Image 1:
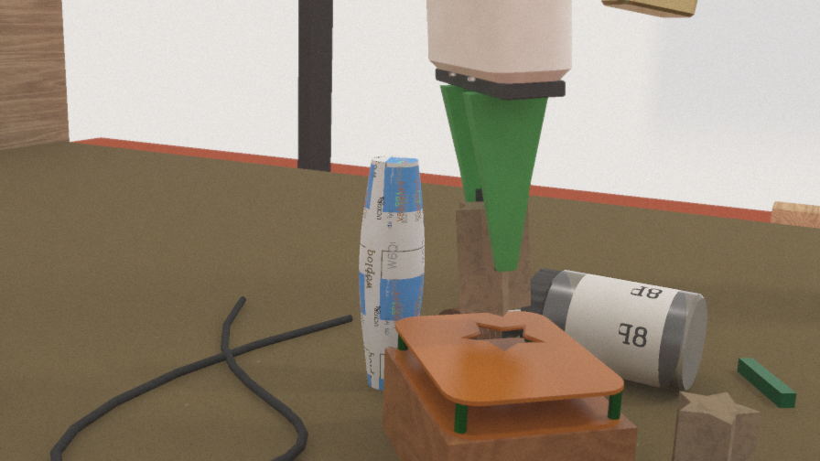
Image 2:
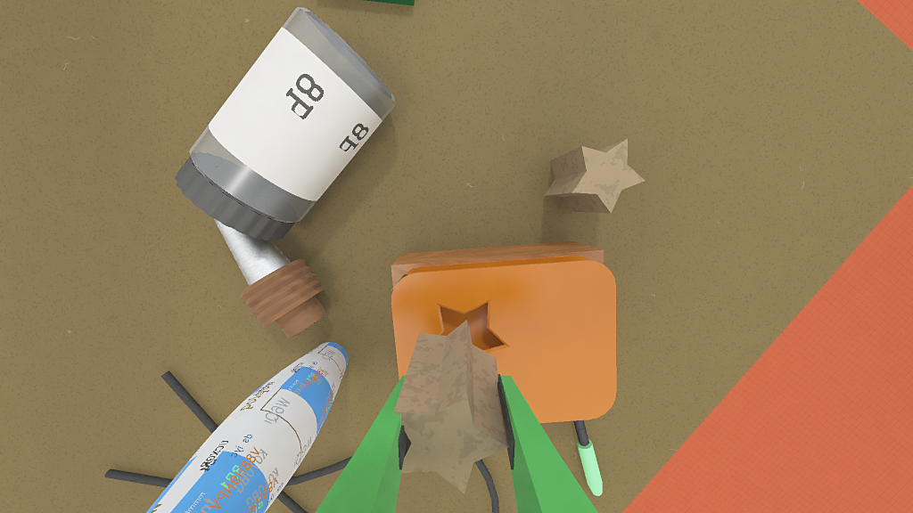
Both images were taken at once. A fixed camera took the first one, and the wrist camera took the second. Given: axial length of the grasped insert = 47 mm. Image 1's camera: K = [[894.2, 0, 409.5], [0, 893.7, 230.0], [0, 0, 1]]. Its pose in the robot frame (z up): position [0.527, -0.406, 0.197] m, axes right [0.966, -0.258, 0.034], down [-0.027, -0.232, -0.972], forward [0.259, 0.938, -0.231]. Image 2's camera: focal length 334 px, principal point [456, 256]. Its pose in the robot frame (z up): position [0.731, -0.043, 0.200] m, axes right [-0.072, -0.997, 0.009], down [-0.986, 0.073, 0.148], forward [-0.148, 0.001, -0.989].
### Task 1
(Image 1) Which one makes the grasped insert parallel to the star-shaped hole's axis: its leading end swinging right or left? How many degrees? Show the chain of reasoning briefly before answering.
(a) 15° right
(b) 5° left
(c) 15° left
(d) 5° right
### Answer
Leading end at [492, 306]
20 mm back along its center line: [491, 263]
If it were straight, that would be at [495, 264]
The difference has a component of 4.1 px left
At about 2.21 px/mm, that's 4.1 / 2.21 = 1.9 mm
Its tail end leans asin(1.9 / 20) = 5° that way, so its leading end points right
=> b

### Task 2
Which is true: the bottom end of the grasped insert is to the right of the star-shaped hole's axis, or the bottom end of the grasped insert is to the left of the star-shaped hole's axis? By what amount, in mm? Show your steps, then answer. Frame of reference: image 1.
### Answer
Leading end at [492, 306], star-shaped hole at [502, 335]
Gap along the axis ≈ 12.2 mm
Pushed straight in, it lands at [491, 331]
Its miss has a component of 11.3 px left
Scale that way ≈ 2.18 px/mm
Offset = 11.3 / 2.18 = 5.2 mm
=> 5.2 mm left

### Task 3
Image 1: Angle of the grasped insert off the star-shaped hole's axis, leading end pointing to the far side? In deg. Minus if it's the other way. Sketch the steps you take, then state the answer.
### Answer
If it were straight, the grasped insert would be seen about 72° from end-on
It's seen about 73° from end-on
Its tail end leans 73 - 72 = 1° to the far side, so its leading end points to the near side
=> -1

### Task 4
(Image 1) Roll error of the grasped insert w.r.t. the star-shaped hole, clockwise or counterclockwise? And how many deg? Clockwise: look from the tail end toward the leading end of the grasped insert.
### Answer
13° counterclockwise

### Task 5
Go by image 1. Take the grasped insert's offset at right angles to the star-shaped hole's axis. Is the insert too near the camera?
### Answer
No

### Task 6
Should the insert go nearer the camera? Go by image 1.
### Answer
Yes
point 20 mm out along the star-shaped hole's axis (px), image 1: [504, 293]
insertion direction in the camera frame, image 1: [-0.03, 0.97, 0.23]
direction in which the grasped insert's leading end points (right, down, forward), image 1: [0.06, 0.98, 0.20]
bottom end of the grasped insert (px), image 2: [453, 356]
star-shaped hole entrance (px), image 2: [466, 336]
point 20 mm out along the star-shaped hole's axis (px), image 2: [468, 356]
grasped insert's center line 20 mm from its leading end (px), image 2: [451, 385]
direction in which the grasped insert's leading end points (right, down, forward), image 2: [0.04, -0.23, 0.97]
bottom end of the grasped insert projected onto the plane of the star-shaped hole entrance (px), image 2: [453, 344]

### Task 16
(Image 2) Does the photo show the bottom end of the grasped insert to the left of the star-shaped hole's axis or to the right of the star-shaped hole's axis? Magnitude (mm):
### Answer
5.8 mm left

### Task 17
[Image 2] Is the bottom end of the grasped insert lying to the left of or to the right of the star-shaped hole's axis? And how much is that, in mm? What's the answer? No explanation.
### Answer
5.8 mm left
